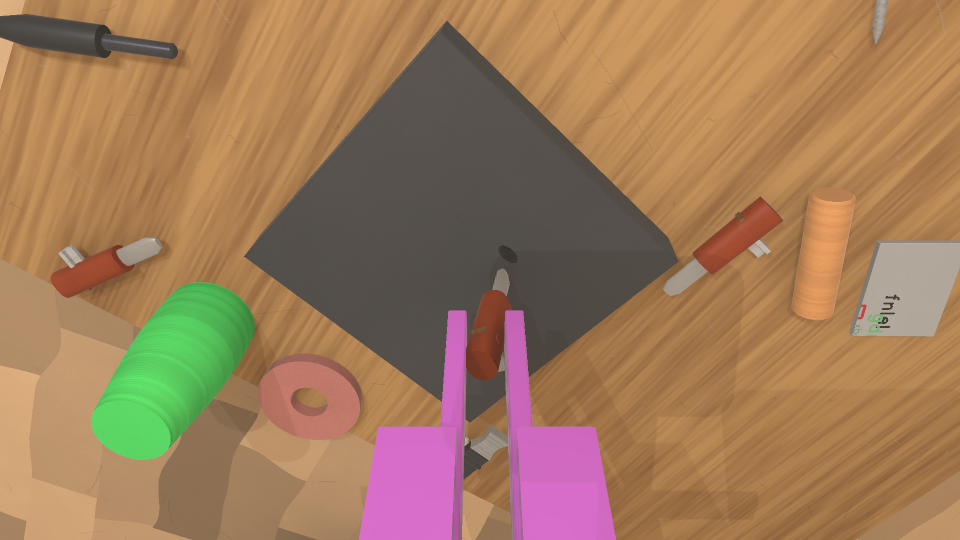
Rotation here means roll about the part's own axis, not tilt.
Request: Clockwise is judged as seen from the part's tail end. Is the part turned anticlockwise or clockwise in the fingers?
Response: anticlockwise

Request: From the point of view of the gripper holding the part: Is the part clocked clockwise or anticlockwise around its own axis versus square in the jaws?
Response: anticlockwise
